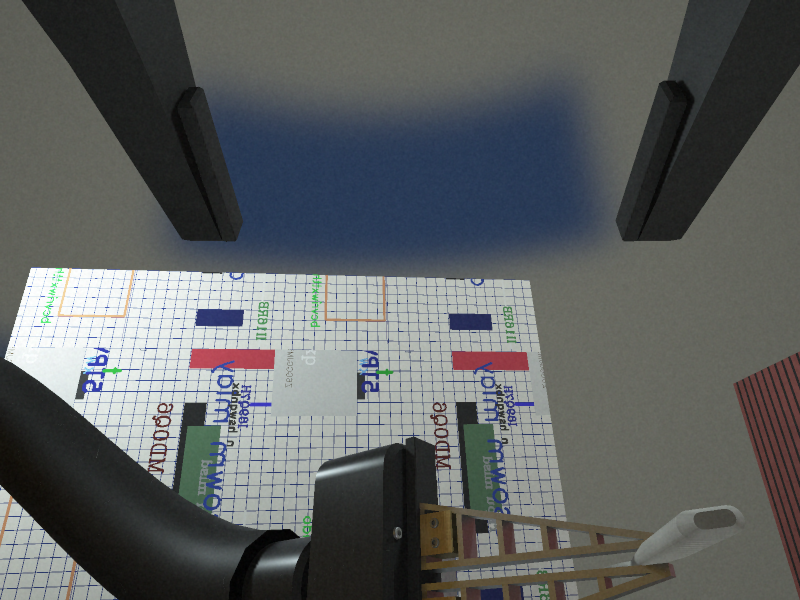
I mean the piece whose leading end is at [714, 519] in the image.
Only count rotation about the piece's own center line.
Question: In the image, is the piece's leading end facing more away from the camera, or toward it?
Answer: toward
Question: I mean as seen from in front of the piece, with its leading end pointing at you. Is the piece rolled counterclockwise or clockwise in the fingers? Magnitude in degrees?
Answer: 5° counterclockwise
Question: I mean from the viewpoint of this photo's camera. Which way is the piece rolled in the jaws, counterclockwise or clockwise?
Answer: counterclockwise
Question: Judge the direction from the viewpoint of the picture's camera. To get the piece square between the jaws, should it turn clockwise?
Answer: yes
